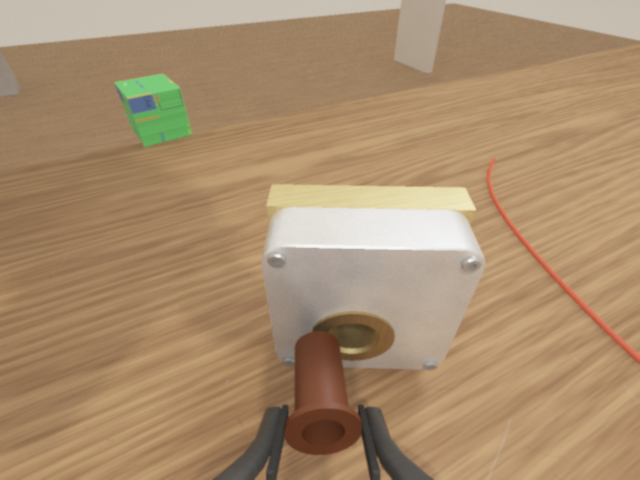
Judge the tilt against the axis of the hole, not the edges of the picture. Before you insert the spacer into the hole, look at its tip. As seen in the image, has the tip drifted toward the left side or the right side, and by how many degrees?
The left side, 6.0 degrees
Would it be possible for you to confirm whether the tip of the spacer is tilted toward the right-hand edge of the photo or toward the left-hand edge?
It is tilted toward the left-hand edge.
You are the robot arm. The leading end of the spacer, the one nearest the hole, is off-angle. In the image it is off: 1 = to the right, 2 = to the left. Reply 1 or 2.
2
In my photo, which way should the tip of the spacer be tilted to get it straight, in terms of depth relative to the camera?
Toward the camera
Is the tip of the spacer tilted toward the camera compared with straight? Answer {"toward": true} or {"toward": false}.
{"toward": false}
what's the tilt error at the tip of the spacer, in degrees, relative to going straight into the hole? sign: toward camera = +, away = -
-12.0°
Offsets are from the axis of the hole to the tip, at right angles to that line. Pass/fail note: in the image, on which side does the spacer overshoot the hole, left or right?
Left
